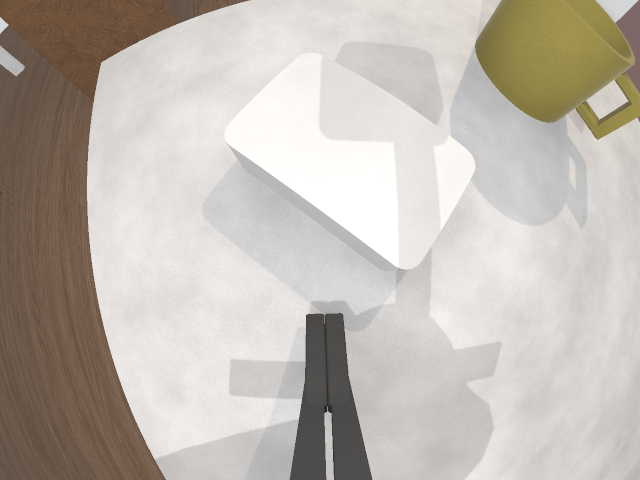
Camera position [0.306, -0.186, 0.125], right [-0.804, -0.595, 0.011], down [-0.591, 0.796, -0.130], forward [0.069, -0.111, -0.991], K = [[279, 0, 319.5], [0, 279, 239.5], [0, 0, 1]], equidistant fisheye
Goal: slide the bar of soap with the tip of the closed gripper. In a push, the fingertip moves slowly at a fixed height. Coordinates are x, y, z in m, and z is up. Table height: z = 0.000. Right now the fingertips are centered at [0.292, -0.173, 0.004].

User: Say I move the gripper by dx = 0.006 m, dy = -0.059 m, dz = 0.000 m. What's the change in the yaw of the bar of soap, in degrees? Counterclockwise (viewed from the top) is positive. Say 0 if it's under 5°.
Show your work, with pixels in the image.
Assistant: The push goes from [324, 319] to [390, 204].
In the image, it goes mostly up.
The center of mass is at [350, 156]. Projected to the push's height, it's at [348, 164].
The push's line passes right of the center of mass.
Pushing up, right of the center of mass, turns it counterclockwise.
Answer: 25
